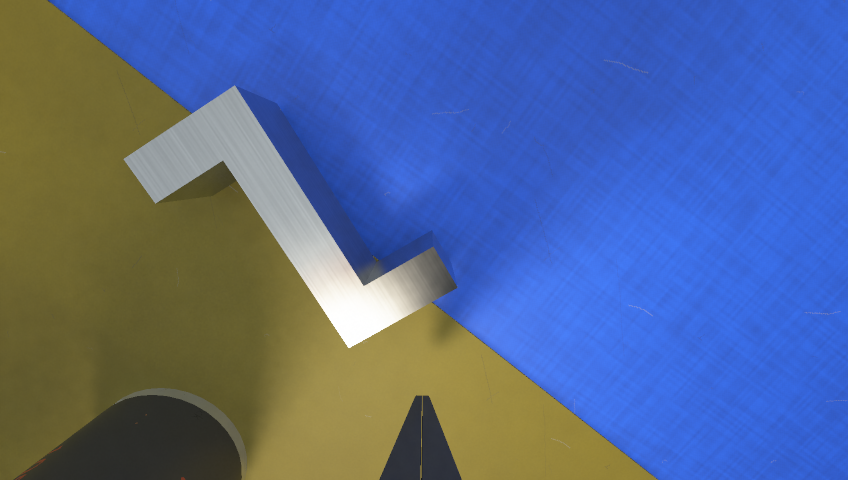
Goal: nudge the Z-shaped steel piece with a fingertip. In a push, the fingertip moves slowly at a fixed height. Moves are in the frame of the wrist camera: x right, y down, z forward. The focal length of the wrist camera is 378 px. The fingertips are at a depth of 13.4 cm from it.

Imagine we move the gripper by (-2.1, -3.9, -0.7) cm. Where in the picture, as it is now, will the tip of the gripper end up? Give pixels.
(359, 293)

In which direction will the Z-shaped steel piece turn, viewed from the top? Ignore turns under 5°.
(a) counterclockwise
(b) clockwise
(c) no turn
c

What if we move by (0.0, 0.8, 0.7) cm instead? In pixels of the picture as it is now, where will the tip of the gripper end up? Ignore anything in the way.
(422, 411)

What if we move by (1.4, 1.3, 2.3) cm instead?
(457, 407)

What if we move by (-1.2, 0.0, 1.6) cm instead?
(391, 383)

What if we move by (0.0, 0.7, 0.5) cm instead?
(422, 413)
